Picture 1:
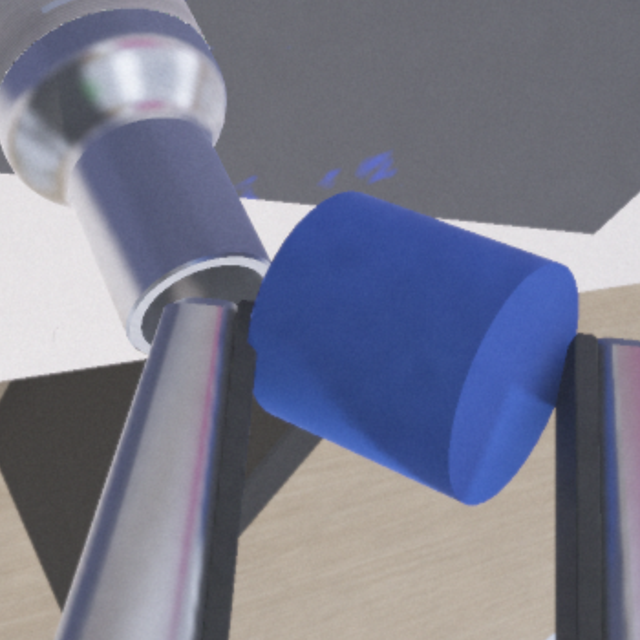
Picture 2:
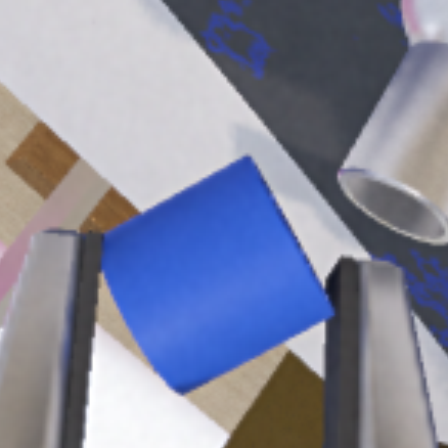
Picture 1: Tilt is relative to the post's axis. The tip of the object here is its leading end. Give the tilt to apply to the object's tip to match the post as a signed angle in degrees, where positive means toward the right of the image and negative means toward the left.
+34°
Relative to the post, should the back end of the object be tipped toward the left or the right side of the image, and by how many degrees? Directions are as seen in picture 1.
Toward the left side, 34 degrees
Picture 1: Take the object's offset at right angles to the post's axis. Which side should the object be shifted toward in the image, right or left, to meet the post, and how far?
Left, 8.9 mm
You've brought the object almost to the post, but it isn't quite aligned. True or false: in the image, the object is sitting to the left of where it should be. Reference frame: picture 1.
False
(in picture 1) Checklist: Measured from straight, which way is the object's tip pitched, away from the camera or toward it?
The tip is pitched 7° away from the camera.
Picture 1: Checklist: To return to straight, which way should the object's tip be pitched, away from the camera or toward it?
The tip should be pitched 7° toward the camera.
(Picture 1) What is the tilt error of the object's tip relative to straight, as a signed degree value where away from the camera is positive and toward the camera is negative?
+7°
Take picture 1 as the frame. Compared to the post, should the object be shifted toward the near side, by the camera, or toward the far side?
Toward the far side, 3.0 mm.
